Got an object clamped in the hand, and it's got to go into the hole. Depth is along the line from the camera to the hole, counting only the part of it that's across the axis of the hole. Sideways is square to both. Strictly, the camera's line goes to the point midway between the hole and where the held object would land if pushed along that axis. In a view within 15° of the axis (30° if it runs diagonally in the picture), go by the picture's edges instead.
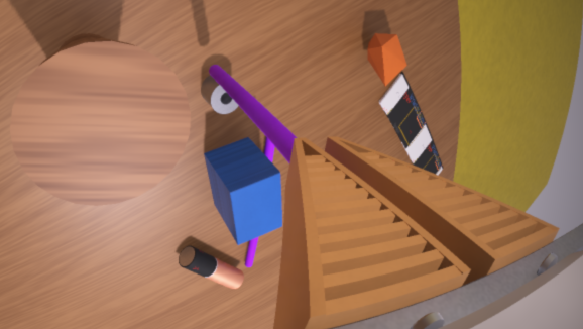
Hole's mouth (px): [226, 98]
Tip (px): [215, 70]
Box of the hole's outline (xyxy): [220, 92, 232, 104]
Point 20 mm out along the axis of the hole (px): [241, 112]
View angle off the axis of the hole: 33°
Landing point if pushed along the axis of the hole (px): [214, 70]
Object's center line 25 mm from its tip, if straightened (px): [234, 86]
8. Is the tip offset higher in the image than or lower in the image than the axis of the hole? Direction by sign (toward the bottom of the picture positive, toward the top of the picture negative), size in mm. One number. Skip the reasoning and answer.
-8
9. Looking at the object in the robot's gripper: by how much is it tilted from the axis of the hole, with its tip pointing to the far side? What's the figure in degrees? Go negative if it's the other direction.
+9
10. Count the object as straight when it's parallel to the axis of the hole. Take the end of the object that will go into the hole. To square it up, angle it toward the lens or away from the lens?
Toward the lens
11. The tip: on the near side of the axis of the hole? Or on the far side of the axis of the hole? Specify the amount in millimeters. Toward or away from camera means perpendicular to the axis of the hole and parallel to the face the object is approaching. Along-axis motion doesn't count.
18 mm to the near side
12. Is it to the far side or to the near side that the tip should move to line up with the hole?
Far side
